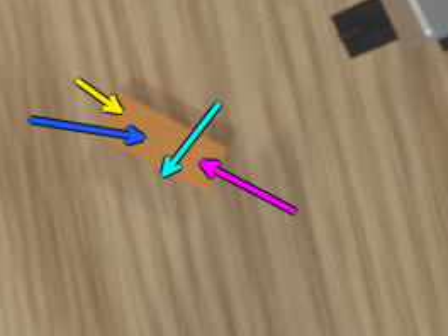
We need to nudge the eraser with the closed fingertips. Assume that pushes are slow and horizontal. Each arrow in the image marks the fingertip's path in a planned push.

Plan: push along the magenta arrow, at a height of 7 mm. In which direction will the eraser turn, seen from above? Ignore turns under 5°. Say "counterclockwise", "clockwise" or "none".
none
